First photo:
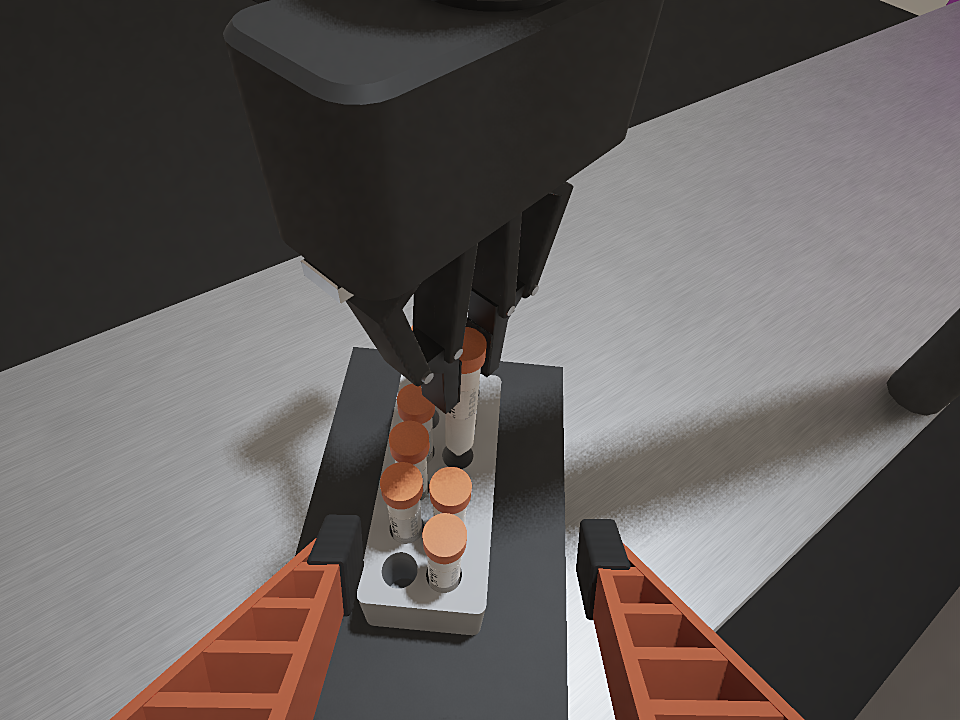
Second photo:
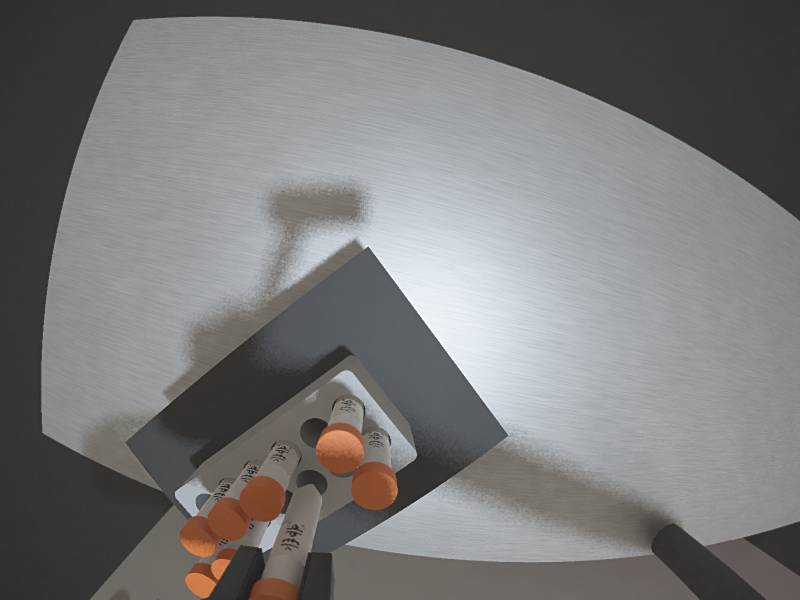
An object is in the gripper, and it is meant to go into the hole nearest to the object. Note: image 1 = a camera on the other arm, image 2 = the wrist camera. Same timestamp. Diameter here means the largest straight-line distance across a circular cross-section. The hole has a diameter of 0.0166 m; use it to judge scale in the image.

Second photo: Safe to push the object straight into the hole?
Yes. It's lined up and straight, so slide it straight in.
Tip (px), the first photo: (458, 452)
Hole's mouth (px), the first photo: (457, 455)
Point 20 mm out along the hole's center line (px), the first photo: (458, 436)
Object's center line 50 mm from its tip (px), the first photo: (461, 400)
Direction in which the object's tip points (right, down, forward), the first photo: [-0.06, 0.61, 0.79]
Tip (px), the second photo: (311, 486)
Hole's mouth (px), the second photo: (311, 483)
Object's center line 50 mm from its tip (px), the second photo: (293, 543)
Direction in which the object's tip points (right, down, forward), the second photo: [-0.06, -0.03, 1.00]
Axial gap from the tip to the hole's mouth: 3.0 mm
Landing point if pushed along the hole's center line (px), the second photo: (312, 484)
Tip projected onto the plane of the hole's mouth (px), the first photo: (458, 455)
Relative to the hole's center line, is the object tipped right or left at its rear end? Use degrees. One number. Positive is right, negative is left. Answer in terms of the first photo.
0
